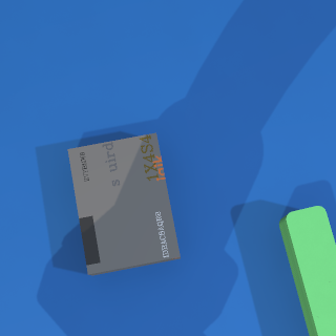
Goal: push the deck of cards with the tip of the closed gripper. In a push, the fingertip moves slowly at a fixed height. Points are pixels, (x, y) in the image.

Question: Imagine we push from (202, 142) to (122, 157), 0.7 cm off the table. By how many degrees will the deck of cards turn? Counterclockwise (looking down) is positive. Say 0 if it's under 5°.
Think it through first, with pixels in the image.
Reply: In the image, it goes mostly left.
The center of mass is at (124, 204).
The push's line passes above the center of mass.
Pushing left, above the center of mass, turns it counterclockwise.
Answer: 30
